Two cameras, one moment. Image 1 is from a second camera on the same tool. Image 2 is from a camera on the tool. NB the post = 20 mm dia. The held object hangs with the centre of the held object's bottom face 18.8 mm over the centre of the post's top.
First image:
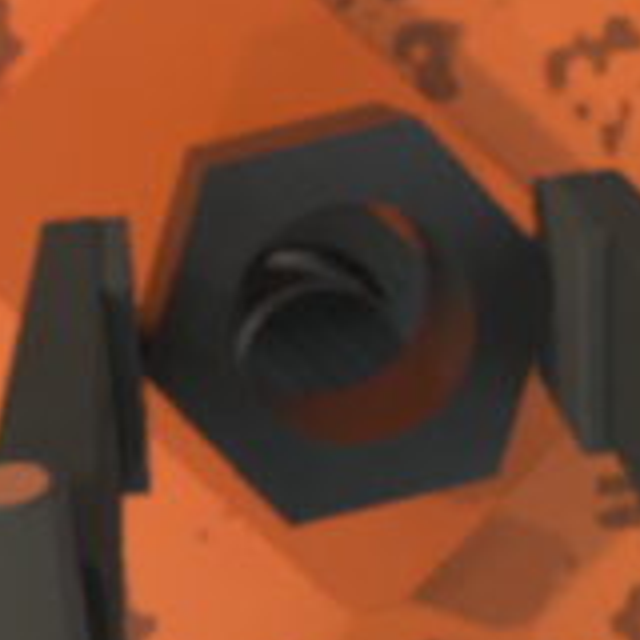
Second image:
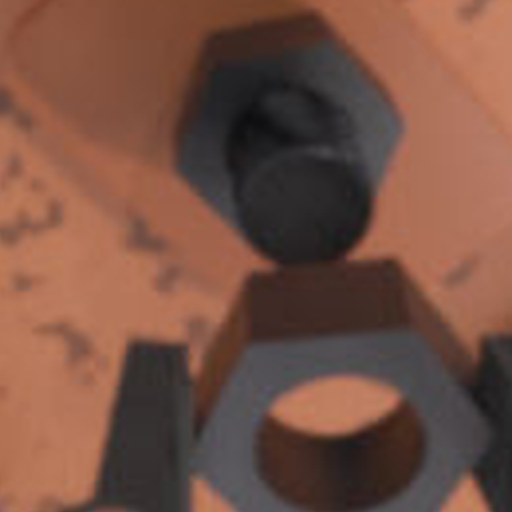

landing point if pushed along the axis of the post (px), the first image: [298, 252]
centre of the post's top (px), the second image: [307, 213]
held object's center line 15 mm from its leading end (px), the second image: [339, 440]
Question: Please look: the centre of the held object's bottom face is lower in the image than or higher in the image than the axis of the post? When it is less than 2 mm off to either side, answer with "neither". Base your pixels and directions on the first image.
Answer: higher
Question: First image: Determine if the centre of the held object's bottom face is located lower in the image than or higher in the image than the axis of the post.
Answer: higher
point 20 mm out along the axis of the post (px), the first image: [349, 422]
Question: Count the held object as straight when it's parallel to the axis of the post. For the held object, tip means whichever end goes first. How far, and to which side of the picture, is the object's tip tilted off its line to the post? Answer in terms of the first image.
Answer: 4° to the left
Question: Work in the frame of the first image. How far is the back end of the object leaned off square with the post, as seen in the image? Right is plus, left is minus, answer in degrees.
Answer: 4°
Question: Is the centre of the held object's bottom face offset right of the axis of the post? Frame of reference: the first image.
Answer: no
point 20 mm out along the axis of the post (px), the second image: [325, 287]
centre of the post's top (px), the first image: [325, 371]
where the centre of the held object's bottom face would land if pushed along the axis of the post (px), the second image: [315, 295]
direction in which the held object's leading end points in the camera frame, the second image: [0.05, -0.50, 0.86]
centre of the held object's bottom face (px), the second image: [332, 369]
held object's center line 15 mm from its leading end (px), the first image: [349, 319]
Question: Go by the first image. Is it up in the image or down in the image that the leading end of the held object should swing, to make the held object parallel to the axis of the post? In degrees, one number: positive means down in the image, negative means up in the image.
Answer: 0
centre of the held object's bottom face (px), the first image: [318, 286]
